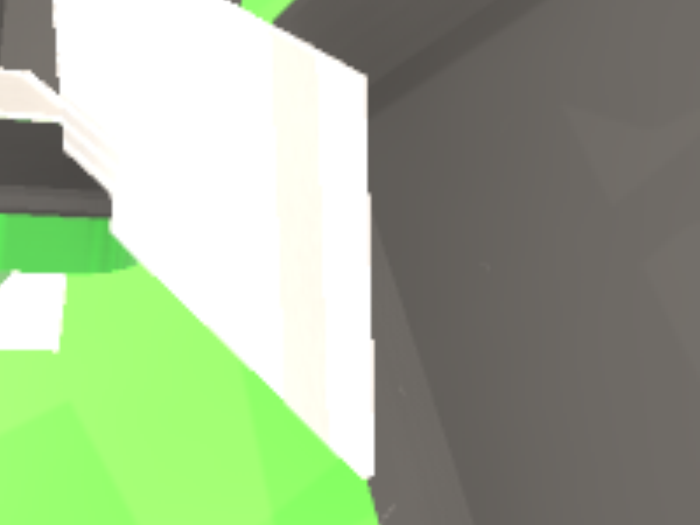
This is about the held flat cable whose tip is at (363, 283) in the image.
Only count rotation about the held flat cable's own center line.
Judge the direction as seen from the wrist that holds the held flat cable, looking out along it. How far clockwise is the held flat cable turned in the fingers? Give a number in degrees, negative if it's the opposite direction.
10

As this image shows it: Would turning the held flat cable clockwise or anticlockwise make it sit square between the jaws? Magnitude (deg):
10° clockwise

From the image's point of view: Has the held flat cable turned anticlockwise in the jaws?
Yes

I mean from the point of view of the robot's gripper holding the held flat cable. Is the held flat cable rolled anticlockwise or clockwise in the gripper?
Clockwise
